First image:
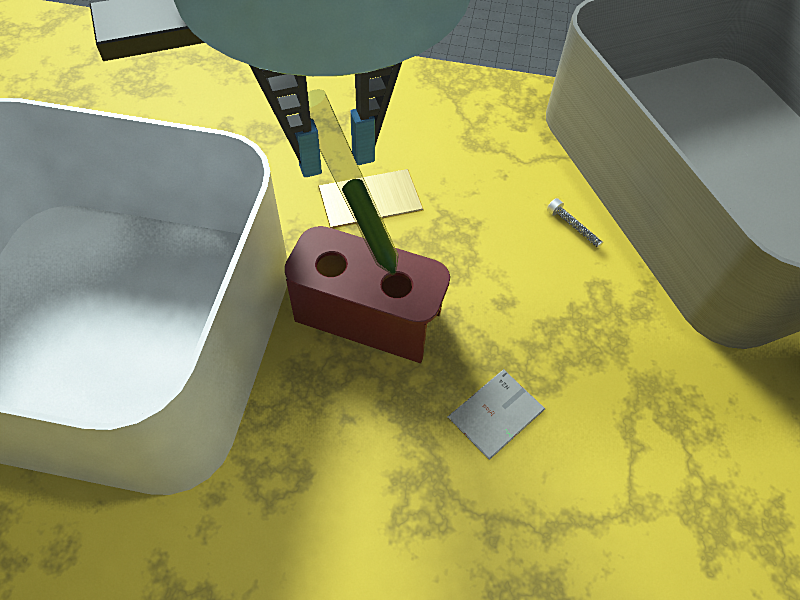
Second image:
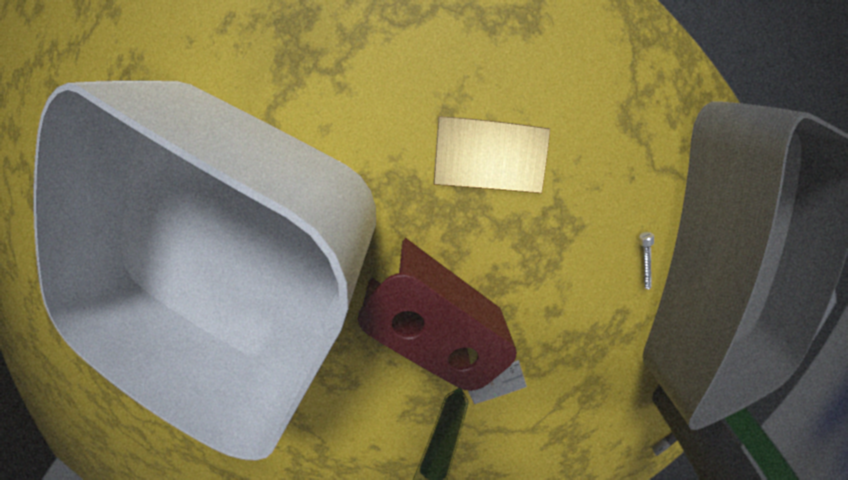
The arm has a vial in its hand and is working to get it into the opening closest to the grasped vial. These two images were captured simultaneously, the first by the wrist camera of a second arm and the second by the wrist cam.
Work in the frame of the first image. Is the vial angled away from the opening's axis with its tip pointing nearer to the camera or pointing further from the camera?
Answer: nearer

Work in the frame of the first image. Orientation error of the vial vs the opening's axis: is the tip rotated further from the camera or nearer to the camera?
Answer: nearer

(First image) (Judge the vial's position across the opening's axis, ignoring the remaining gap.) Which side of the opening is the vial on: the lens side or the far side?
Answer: the lens side

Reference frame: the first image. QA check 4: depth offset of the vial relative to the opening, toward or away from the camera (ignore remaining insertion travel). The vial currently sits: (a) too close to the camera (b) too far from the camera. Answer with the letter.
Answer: a
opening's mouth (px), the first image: (396, 284)
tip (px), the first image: (393, 272)
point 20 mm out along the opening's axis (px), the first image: (397, 259)
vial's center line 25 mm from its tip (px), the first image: (375, 234)
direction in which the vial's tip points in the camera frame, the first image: [0.30, 0.61, 0.73]
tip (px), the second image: (459, 390)
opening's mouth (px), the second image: (463, 359)
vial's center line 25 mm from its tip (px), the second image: (449, 423)
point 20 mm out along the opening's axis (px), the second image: (468, 389)
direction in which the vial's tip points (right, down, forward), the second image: [0.27, -0.12, 0.96]
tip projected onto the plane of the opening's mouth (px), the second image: (456, 365)
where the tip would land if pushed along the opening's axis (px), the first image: (392, 292)

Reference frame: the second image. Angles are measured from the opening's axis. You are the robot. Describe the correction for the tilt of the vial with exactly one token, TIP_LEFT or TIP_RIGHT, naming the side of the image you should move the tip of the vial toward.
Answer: TIP_LEFT

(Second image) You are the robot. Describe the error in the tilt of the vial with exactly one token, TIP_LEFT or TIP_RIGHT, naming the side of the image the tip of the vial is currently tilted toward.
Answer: TIP_RIGHT
